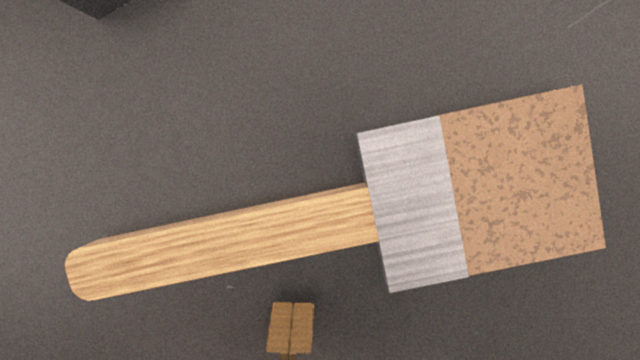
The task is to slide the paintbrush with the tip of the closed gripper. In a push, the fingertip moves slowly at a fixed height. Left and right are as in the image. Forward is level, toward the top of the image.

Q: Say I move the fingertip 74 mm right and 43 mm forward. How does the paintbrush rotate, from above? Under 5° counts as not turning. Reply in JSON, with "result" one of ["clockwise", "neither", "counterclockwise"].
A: {"result": "counterclockwise"}
